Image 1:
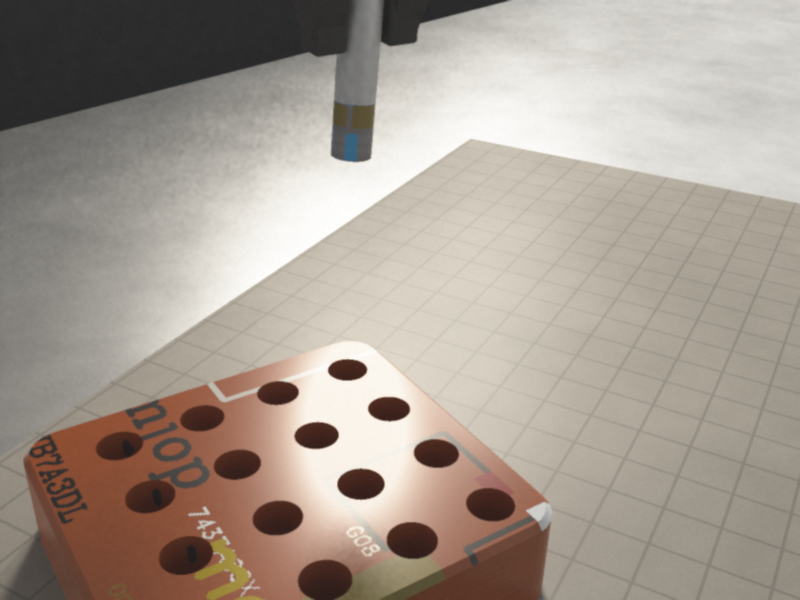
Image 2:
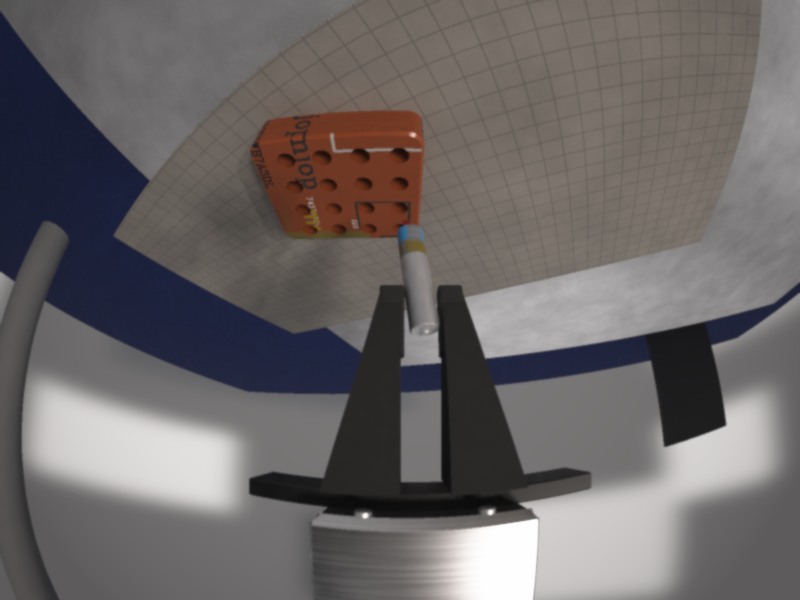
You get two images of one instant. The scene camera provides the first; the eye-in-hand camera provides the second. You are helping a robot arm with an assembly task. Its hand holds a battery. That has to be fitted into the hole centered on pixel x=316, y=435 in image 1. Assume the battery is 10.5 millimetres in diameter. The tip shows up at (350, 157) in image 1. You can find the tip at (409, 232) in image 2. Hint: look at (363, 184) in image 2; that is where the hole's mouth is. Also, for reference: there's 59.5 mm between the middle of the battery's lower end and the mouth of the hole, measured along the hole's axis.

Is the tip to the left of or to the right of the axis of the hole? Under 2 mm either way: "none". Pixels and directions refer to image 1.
right
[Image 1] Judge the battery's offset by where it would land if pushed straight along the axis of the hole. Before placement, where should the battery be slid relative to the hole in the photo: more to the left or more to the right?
It should be slid more to the left.
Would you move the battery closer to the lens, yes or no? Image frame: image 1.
Yes
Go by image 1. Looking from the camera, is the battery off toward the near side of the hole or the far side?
Far side
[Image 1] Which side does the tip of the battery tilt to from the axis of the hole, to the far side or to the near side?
near side
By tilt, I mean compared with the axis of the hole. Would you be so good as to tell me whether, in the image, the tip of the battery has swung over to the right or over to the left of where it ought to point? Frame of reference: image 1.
It has swung 4° over to the left.
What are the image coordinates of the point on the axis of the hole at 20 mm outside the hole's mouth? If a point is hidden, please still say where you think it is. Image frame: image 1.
(314, 368)
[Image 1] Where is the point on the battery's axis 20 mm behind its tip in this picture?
(356, 78)
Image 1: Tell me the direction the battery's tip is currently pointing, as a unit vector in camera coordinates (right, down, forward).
[-0.09, 0.92, 0.39]
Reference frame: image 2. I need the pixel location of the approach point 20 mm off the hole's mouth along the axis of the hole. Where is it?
(360, 208)
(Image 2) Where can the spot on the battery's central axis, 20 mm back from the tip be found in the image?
(415, 272)
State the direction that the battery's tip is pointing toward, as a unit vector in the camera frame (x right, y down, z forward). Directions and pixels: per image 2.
[-0.12, -0.86, 0.50]
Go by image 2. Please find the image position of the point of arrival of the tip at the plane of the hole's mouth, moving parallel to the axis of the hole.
(408, 146)
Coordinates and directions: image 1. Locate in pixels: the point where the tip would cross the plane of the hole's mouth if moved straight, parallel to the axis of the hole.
(351, 353)
